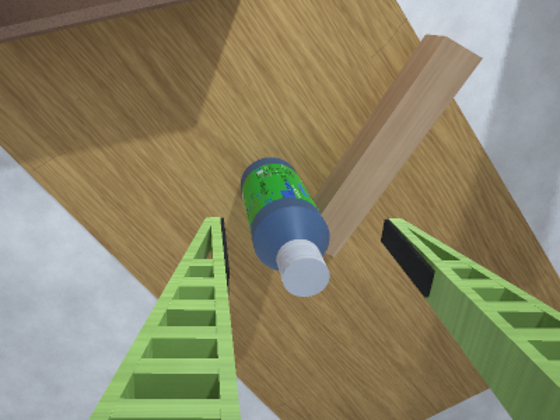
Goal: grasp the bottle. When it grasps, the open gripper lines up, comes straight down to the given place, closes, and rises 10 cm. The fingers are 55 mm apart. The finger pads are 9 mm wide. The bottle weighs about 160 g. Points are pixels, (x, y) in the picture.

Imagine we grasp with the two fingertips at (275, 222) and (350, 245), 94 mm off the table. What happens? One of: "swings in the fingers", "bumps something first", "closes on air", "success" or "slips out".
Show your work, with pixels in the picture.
Way in: a finger hits the bottle at (273, 229).
Answer: bumps something first
